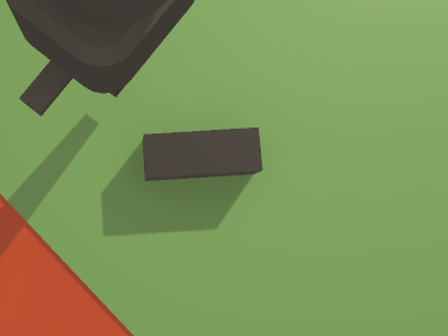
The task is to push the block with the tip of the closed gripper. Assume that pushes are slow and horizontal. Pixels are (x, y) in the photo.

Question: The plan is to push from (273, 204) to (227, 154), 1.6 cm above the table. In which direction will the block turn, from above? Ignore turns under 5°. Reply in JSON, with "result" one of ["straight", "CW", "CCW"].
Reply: {"result": "CCW"}
